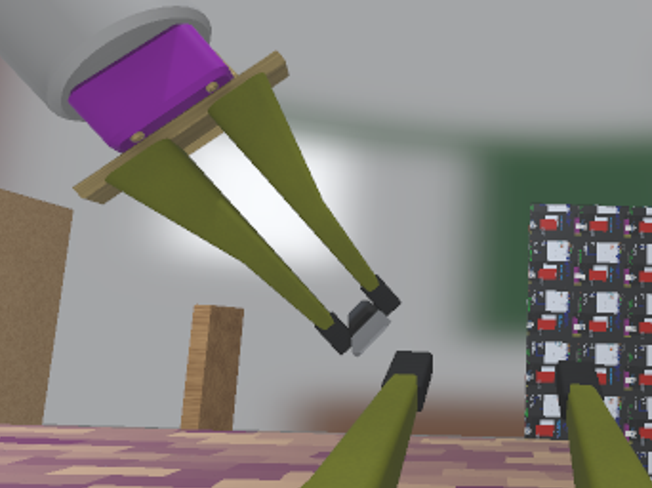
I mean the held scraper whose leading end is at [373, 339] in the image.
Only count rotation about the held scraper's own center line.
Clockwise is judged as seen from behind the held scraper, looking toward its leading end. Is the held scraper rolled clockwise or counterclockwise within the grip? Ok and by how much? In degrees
5° clockwise
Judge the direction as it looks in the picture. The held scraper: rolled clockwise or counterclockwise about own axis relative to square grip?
counterclockwise
